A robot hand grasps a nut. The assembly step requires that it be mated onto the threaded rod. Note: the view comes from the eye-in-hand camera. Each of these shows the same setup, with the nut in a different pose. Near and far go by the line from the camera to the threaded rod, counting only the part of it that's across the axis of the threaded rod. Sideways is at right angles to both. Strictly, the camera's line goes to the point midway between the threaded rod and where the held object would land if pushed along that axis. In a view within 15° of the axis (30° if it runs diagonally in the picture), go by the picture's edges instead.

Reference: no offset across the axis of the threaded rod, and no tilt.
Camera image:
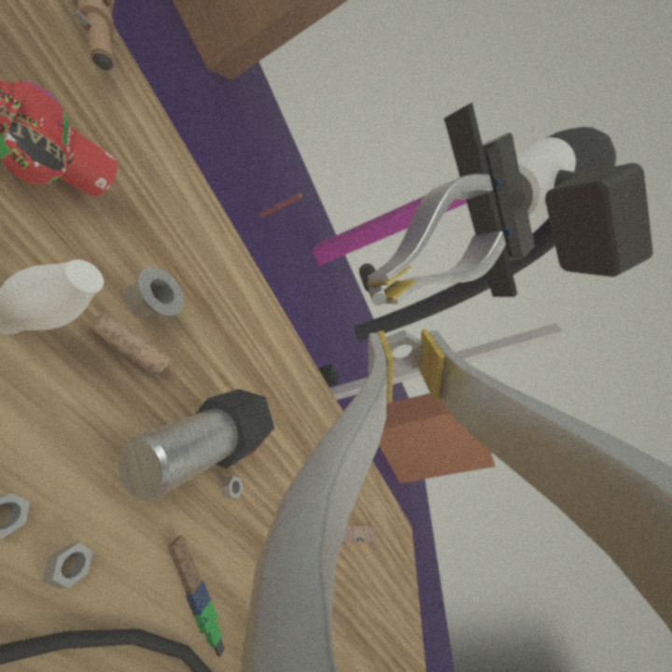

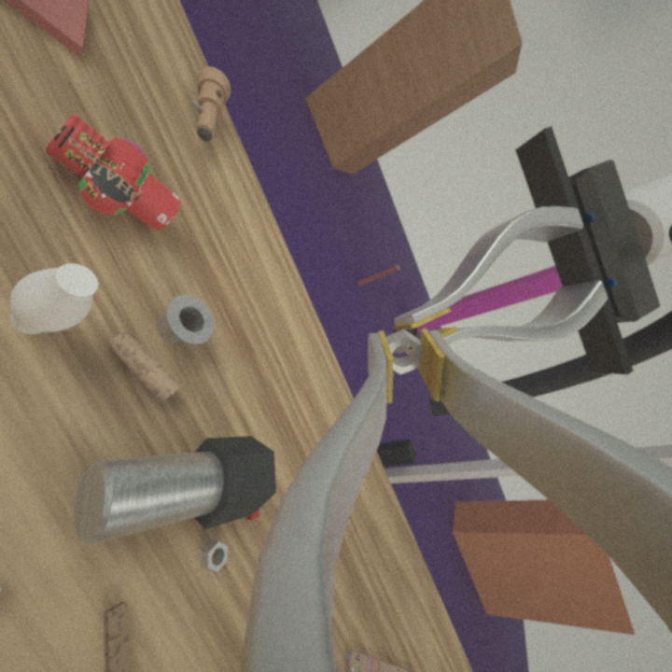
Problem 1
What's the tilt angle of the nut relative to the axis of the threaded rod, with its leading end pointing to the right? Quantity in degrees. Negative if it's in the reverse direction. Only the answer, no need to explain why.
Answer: -17
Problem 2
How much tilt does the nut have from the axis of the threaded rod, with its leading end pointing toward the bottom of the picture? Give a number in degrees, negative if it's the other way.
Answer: -12
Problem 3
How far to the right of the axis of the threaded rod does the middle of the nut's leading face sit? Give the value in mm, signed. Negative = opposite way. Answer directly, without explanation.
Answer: 2
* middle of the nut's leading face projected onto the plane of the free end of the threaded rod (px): [403, 339]
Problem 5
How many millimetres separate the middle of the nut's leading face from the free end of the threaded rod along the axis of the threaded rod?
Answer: Hard to tell from nearly end-on: roughly 3 to 17 mm. A side view would help.

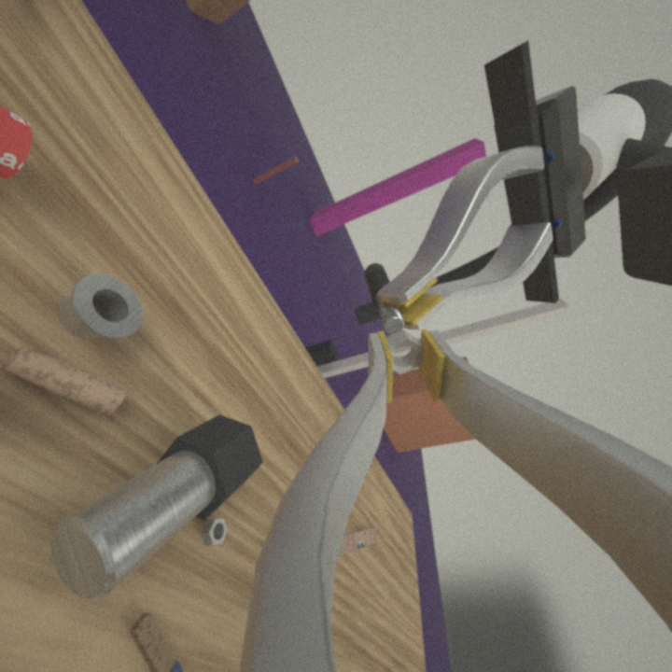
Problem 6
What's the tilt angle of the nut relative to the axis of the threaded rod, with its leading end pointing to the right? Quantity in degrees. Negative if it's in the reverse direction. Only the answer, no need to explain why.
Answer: -3
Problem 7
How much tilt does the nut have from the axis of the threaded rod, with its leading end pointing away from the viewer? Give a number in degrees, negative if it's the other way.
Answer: 0
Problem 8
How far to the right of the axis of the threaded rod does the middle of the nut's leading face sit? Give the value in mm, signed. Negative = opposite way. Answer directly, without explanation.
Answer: -1
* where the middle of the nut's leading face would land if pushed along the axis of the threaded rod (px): [394, 331]
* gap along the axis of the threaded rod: 12 mm

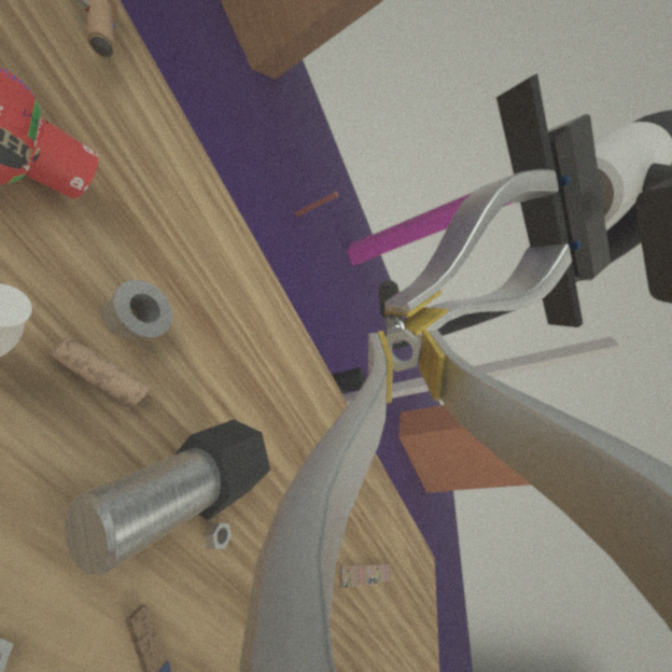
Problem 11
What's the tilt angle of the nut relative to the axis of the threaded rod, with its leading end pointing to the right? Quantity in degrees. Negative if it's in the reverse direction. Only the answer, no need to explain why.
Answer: 12
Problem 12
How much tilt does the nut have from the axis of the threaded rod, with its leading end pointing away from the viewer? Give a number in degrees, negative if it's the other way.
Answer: 21
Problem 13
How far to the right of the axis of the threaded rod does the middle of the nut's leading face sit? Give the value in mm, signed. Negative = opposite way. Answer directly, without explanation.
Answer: 2
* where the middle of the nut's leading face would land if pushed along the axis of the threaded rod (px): [400, 334]
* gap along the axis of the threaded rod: 13 mm

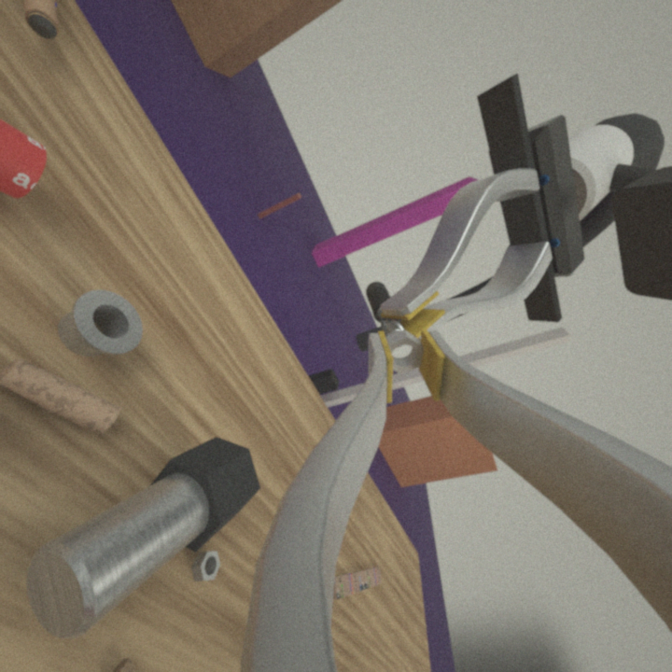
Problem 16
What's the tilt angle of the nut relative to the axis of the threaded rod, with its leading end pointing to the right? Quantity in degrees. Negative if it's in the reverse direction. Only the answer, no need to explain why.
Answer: 0
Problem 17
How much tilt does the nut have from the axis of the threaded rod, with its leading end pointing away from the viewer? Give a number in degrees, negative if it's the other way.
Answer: 0
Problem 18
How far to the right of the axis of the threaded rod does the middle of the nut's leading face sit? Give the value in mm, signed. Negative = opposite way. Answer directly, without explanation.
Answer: 0
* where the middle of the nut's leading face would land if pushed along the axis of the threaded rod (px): [396, 339]
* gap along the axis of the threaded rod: 7 mm

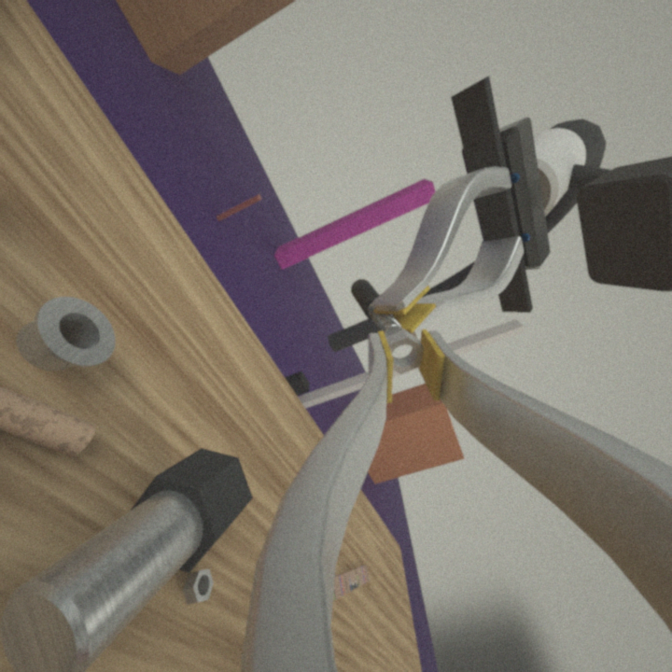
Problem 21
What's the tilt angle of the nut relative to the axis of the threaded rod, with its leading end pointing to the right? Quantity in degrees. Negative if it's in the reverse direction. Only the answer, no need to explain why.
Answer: 6
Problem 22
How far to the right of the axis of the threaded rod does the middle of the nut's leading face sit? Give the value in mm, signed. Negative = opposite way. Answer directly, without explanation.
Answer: -1
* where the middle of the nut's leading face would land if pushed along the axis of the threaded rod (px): [393, 337]
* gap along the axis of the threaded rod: 9 mm

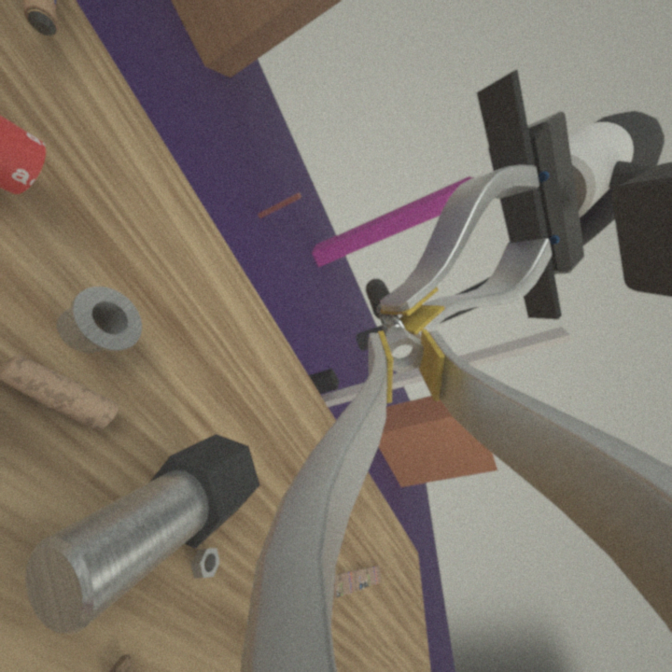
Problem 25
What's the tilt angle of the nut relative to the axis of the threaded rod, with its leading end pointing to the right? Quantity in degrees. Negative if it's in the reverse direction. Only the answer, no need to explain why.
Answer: 0
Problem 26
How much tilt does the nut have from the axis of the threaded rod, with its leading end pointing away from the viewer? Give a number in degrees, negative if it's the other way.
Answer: 0
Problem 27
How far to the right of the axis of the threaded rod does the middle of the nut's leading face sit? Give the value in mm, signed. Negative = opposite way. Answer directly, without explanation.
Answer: -1
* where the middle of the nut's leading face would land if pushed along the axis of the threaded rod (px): [396, 338]
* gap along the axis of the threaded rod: 8 mm
